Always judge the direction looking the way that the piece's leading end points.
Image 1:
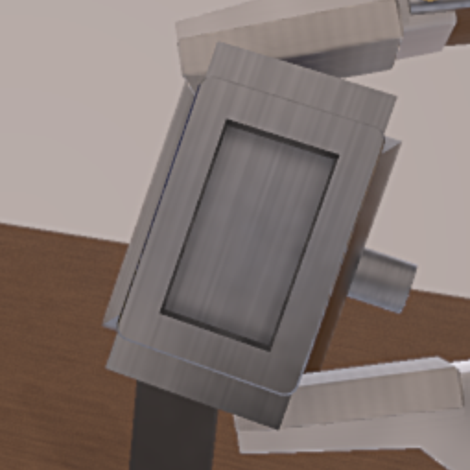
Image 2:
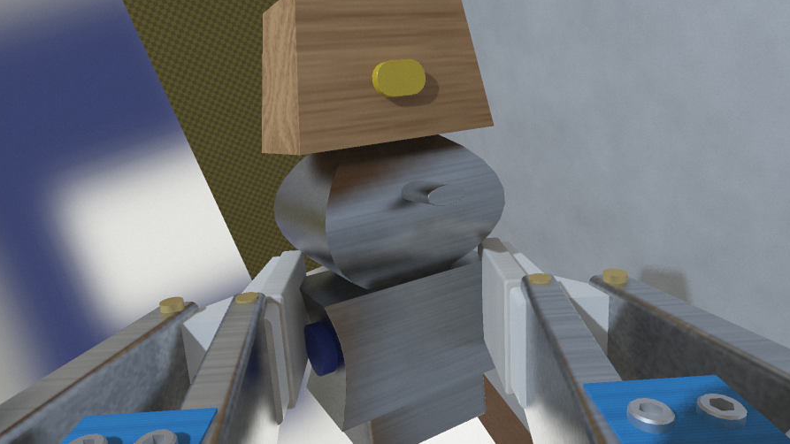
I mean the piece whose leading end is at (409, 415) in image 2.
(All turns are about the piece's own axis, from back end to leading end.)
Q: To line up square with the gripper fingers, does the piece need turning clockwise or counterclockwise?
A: Clockwise
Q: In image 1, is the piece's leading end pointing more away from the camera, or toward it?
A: Toward
